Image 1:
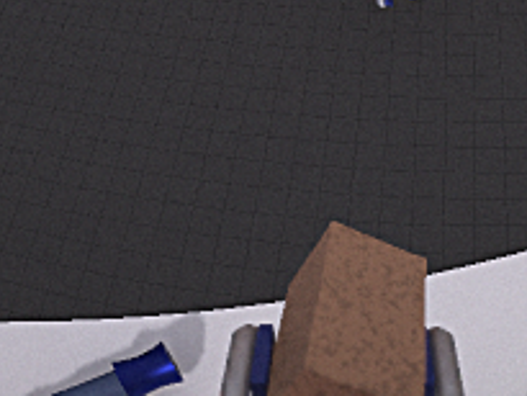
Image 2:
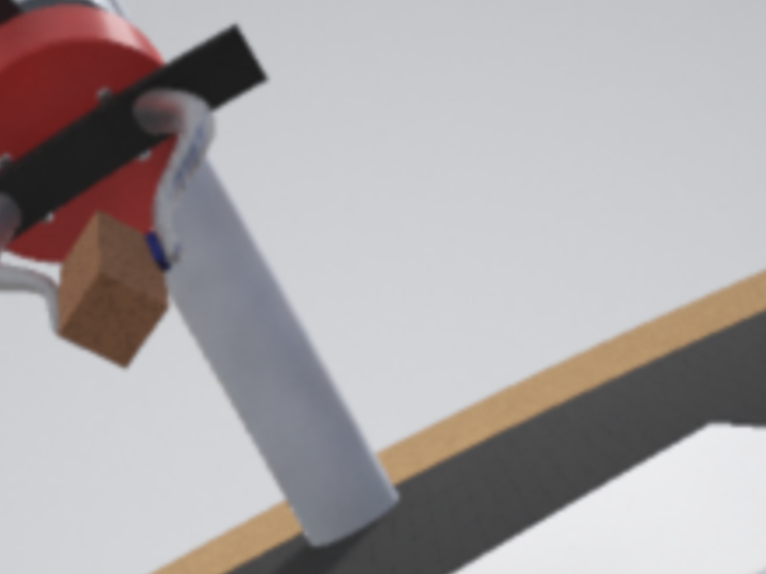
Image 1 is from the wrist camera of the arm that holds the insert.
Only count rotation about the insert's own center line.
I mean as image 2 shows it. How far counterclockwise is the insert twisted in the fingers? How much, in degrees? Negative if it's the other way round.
26
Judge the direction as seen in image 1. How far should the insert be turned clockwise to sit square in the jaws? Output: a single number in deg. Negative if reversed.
-26
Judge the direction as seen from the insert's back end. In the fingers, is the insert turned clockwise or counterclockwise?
Clockwise
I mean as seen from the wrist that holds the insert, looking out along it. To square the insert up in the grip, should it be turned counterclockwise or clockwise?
Counterclockwise
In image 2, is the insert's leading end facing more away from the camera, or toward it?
Toward
